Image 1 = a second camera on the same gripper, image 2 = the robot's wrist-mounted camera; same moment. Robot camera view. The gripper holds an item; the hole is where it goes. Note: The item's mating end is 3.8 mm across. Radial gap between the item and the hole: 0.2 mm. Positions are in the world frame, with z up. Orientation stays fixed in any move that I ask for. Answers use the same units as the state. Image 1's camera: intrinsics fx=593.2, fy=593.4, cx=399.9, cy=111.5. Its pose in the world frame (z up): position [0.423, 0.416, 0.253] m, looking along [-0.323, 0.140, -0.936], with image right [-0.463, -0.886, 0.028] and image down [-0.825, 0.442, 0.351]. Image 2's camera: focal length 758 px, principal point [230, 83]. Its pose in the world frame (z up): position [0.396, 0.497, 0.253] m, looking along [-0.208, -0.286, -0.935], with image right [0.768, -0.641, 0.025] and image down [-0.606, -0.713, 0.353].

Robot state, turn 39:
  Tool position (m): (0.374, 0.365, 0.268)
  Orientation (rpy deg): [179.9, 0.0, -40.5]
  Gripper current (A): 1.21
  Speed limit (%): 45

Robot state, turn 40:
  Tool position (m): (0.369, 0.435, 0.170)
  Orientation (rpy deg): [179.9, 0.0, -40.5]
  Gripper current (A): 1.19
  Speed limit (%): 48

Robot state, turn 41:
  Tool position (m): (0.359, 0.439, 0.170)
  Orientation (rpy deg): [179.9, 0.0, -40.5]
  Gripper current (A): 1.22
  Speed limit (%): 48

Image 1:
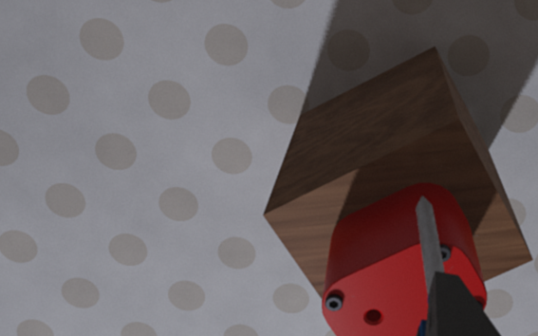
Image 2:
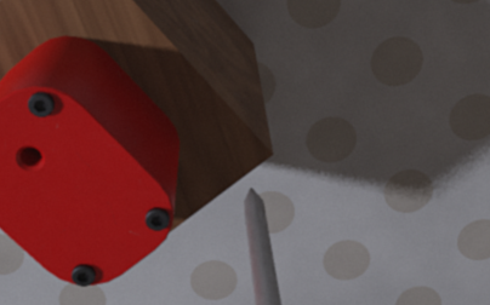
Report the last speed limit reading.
48%

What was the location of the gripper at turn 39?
(0.374, 0.365, 0.268)
